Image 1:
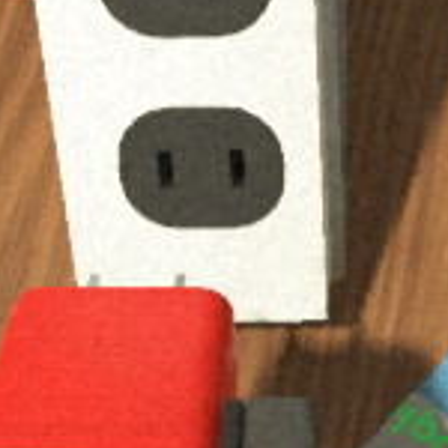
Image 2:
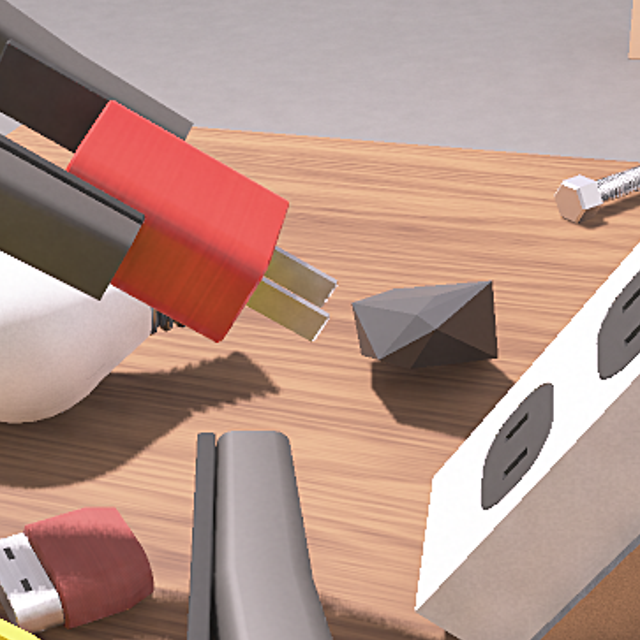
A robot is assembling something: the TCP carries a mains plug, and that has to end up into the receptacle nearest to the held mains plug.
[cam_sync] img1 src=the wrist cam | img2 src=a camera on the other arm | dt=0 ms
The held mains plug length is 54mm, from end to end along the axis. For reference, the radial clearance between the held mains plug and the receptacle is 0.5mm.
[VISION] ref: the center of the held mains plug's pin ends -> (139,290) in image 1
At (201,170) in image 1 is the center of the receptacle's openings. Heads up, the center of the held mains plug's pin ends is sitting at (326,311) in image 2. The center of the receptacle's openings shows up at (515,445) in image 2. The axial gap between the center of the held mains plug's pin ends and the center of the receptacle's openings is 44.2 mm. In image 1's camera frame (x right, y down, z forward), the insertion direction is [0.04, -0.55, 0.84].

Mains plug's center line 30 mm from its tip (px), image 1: (114,408)
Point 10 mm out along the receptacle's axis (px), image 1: (194,194)
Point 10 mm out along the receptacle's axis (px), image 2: (472,418)
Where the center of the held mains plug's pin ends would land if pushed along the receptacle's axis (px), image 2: (517,432)
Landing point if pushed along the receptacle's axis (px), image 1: (177,168)

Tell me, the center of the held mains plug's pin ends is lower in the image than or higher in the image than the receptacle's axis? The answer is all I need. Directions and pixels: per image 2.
Higher

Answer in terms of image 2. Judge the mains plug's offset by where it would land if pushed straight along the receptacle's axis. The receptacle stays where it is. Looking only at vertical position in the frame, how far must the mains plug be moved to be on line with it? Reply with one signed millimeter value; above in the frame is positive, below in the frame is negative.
-2.3 mm

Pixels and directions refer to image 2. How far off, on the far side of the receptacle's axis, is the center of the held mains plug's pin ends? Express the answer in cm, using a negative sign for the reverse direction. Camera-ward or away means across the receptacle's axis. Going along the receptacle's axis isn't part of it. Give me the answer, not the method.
0.36

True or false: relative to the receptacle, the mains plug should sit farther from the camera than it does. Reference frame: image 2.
False
